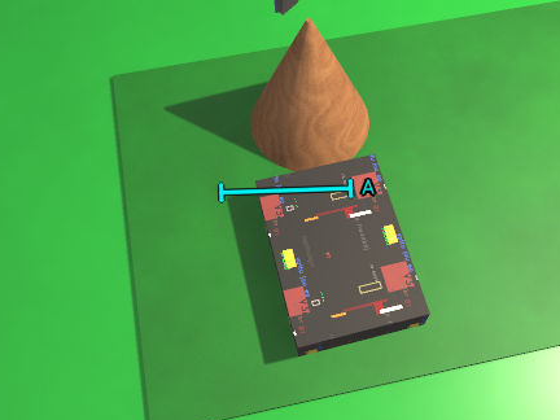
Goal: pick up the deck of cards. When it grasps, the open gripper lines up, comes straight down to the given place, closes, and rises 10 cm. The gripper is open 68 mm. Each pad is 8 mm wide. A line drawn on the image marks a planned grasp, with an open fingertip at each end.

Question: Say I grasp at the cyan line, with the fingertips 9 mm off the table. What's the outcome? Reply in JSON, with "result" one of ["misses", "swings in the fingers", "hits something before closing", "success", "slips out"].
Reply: {"result": "hits something before closing"}
